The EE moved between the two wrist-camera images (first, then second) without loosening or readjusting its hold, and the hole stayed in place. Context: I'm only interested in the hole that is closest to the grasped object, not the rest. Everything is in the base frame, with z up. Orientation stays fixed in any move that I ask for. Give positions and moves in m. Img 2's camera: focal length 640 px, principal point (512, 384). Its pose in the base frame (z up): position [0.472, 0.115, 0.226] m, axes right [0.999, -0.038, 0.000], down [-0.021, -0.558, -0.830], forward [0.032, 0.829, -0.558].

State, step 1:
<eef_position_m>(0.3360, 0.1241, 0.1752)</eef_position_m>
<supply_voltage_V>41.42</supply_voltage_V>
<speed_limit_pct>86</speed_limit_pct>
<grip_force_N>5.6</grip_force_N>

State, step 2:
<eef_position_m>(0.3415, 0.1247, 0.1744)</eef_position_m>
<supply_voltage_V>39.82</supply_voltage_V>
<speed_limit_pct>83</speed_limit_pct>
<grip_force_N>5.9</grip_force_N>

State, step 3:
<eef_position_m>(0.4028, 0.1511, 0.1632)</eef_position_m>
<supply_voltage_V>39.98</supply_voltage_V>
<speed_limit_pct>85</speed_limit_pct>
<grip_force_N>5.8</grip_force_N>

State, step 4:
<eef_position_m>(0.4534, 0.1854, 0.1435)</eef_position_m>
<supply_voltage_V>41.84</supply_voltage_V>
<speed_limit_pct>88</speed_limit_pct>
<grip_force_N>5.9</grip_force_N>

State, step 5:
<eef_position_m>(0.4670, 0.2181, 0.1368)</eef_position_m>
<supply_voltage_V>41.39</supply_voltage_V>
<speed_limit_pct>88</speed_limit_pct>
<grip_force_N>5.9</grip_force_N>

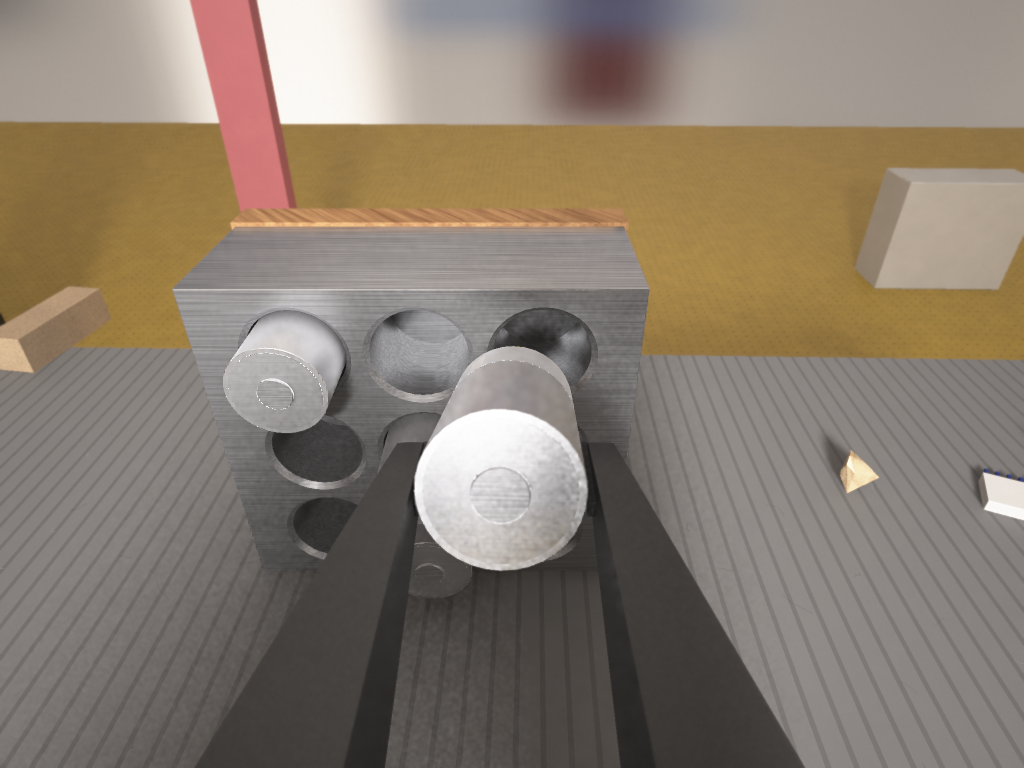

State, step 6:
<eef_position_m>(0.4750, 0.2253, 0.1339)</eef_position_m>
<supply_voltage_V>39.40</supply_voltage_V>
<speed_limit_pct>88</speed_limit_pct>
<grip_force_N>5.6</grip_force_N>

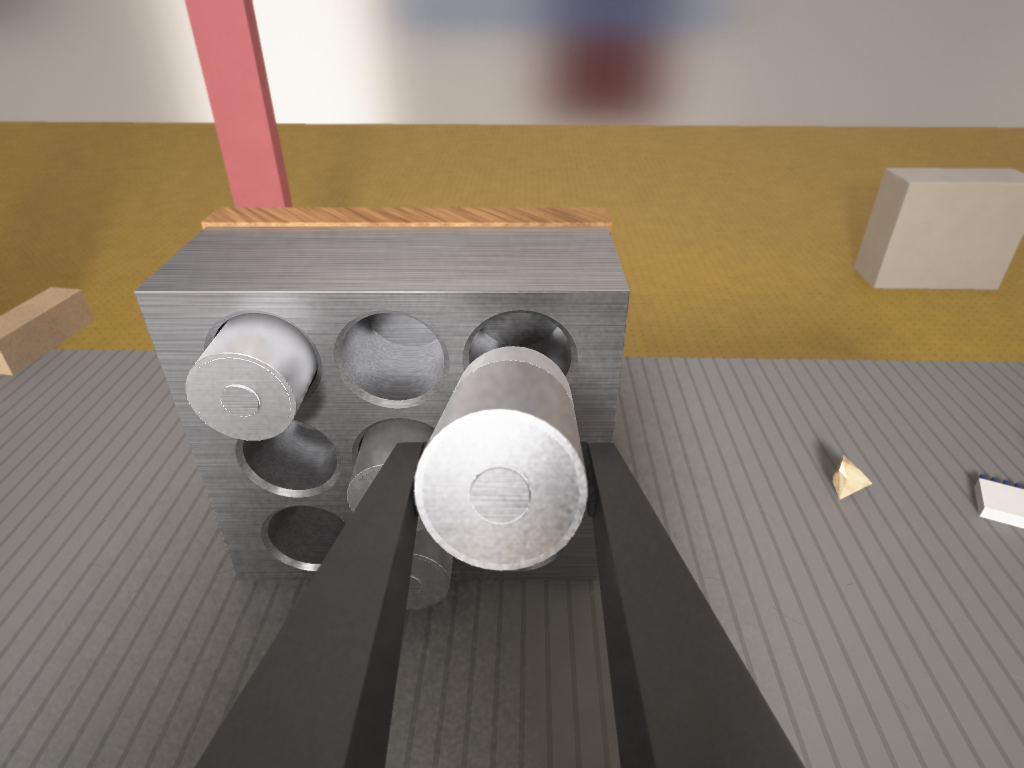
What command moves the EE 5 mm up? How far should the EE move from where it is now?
(0.0000, 0.0000, 0.0050)
